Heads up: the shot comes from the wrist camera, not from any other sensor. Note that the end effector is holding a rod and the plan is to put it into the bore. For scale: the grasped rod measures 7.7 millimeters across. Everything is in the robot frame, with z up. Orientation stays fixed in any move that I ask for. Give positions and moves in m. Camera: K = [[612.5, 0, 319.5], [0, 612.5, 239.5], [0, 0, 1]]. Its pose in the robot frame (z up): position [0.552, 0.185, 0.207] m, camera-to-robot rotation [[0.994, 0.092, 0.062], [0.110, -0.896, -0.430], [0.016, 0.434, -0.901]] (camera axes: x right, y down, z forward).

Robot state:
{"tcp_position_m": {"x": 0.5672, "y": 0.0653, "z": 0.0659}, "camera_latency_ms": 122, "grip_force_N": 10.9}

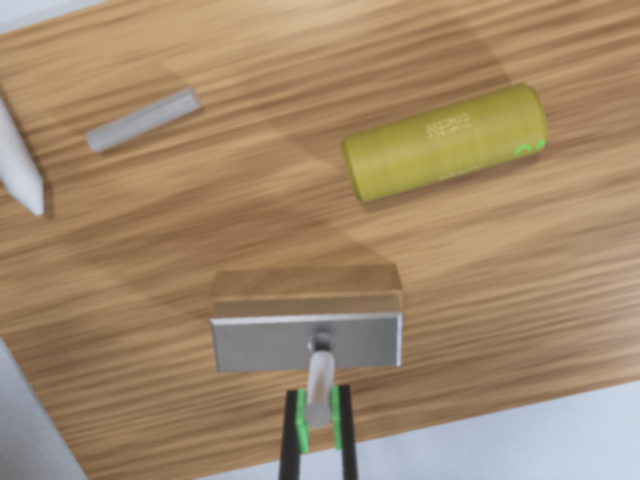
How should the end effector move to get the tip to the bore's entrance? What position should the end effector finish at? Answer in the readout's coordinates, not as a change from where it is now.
{"x": 0.5671, "y": 0.0660, "z": 0.0570}
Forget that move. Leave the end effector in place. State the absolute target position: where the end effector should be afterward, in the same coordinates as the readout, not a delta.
{"x": 0.5672, "y": 0.0653, "z": 0.0659}
